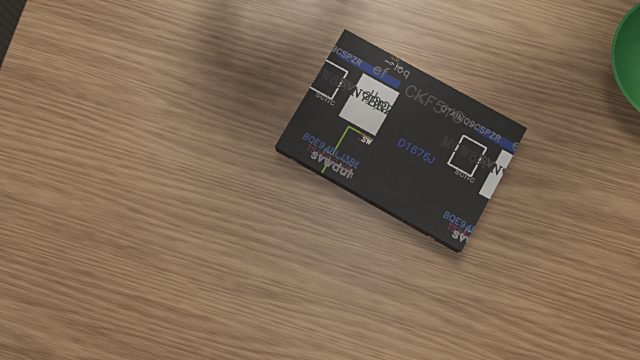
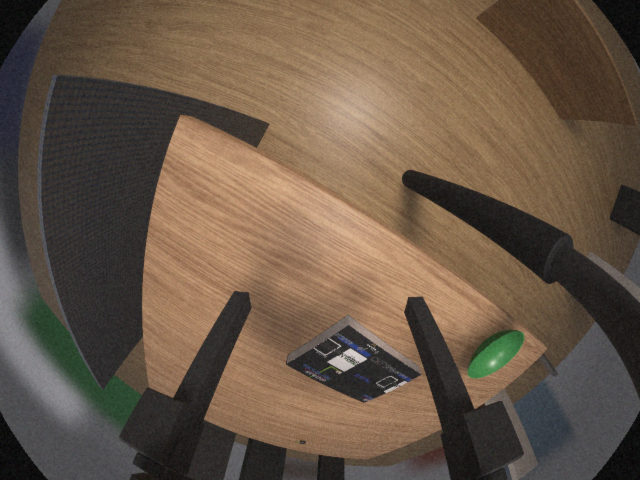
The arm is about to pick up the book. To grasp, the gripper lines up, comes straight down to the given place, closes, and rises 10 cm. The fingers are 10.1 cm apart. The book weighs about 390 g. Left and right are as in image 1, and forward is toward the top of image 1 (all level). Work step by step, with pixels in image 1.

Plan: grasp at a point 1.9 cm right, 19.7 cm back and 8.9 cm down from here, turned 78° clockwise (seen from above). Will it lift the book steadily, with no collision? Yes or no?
Open fingertips: (285, 83) and (333, 184)
Their height above the table: 2.4 cm
Way in: clear.
Between the pads: nothing. They close 0.3 cm short of it.
Answer: No
